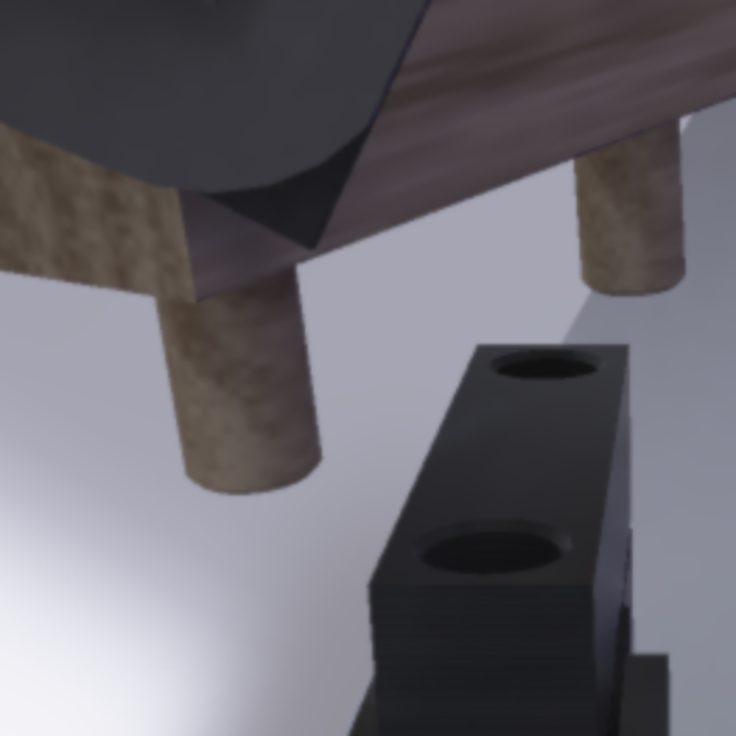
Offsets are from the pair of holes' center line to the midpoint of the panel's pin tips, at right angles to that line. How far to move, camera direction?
2.6 mm away from the camera.

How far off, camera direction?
2.6 mm too close to the camera.

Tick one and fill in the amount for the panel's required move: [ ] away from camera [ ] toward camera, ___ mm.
Away from camera, 2.6 mm

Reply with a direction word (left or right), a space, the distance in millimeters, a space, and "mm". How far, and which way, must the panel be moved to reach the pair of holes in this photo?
right 3.5 mm

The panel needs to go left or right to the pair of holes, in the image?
Right

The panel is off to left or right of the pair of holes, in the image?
Left

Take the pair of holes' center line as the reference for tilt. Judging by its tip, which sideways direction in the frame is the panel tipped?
Right

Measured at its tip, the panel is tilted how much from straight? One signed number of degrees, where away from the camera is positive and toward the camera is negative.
+4°

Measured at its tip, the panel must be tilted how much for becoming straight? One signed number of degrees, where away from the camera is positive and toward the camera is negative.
-4°

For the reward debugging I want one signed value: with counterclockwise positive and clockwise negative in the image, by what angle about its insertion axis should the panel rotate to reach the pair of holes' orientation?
30°

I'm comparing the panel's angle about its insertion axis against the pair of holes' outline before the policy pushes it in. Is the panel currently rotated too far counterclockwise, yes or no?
No.
